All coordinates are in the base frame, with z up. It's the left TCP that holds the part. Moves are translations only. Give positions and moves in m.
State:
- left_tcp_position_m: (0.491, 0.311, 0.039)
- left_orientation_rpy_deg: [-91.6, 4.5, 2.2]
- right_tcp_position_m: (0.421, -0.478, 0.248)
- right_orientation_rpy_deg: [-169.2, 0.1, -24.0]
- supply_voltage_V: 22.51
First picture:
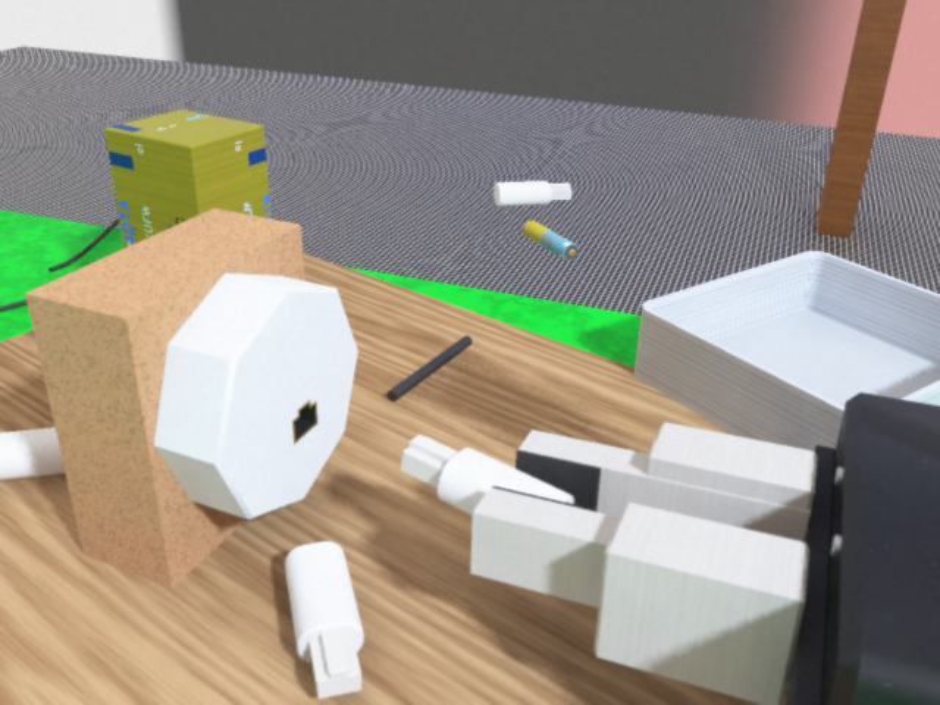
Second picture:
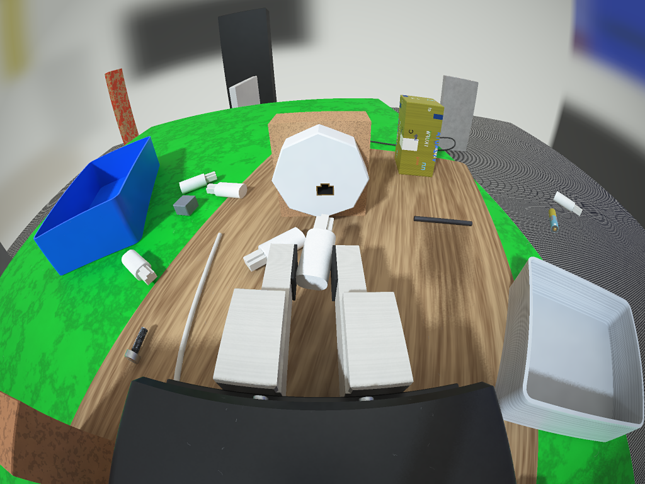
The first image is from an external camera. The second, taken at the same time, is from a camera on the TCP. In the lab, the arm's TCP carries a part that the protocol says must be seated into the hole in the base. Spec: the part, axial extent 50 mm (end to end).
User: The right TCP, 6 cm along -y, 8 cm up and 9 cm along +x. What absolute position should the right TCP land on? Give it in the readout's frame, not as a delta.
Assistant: (0.511, -0.538, 0.328)
